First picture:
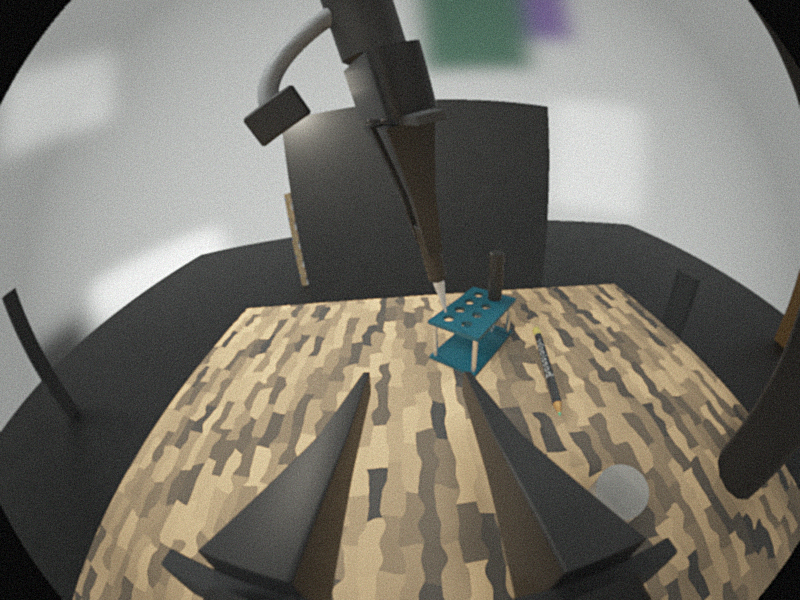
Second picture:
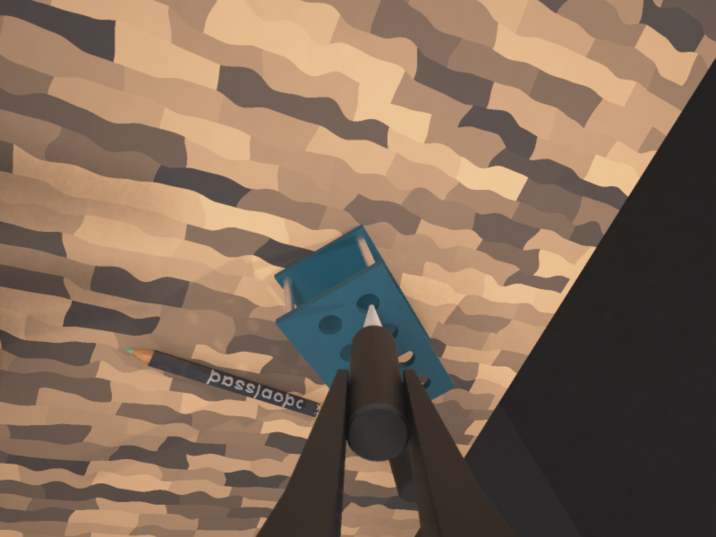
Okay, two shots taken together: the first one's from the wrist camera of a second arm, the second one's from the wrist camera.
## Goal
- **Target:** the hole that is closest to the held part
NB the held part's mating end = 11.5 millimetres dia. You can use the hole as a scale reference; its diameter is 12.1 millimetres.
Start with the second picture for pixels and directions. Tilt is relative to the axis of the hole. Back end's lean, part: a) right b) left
b
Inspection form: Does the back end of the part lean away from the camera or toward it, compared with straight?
The back end leans 17.8° toward the camera.
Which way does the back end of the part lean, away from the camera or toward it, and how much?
Toward the camera, 17.8 degrees.
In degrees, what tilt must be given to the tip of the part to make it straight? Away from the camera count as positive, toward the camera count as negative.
-17.8°
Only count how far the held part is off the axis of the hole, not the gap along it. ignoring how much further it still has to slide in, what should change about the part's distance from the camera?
make it farther
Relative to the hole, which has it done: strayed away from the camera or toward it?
toward
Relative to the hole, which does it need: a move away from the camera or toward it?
away
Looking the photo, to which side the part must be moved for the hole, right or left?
Left
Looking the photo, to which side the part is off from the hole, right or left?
Right
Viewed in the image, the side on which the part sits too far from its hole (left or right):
Right
